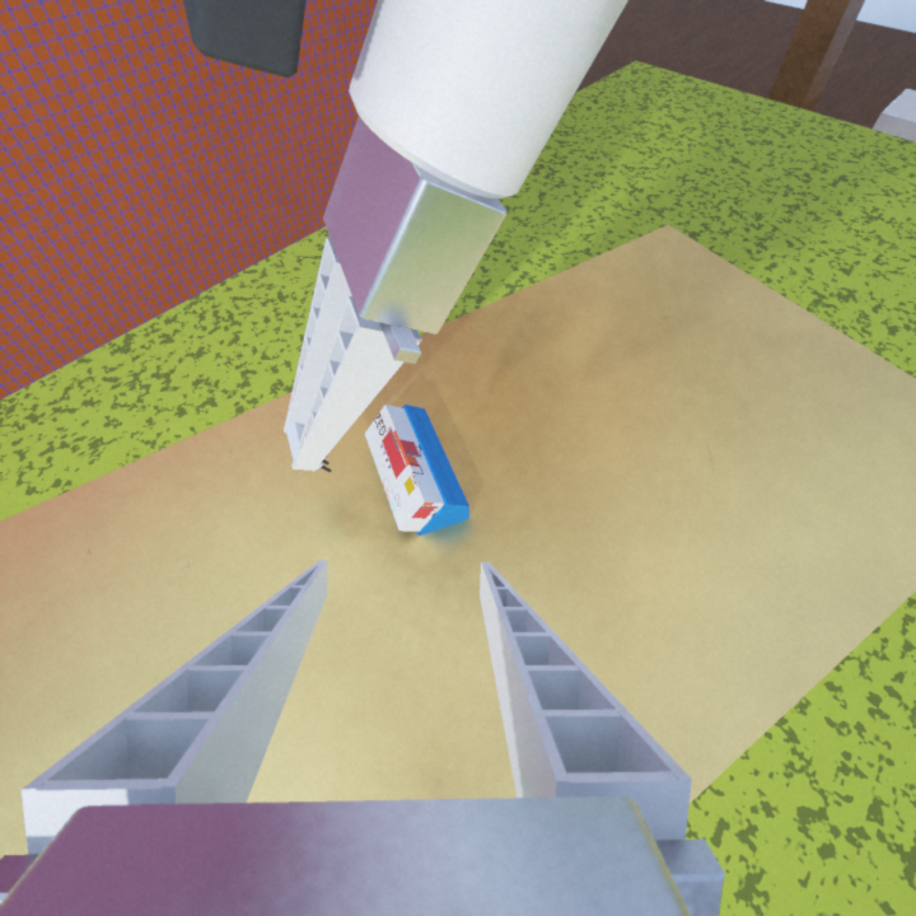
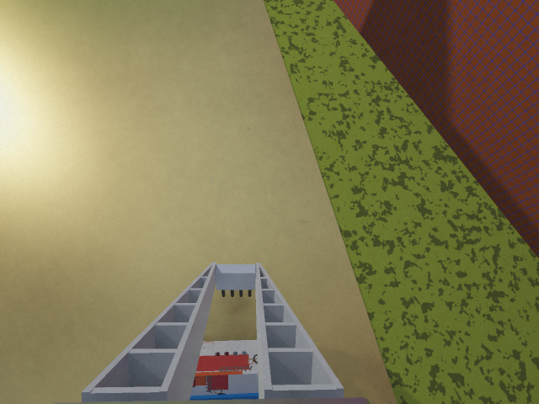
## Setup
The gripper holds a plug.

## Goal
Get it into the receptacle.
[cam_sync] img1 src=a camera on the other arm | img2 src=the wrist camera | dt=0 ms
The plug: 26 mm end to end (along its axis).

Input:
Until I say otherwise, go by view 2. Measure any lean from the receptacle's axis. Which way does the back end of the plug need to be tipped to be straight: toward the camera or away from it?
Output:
The back end needs to be tipped away from the camera.

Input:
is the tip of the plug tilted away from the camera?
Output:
yes

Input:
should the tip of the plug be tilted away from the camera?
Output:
no

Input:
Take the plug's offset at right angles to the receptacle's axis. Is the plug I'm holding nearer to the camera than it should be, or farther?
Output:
It's farther than it should be.

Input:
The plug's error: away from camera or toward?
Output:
Away from the camera.

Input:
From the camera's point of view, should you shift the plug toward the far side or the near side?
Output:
The near side

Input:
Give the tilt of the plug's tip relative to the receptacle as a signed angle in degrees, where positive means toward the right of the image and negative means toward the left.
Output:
+2°

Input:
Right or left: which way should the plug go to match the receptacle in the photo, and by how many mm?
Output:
Left, 3 mm

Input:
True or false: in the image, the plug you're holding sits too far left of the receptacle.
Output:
False

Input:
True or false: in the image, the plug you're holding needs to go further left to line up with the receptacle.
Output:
True
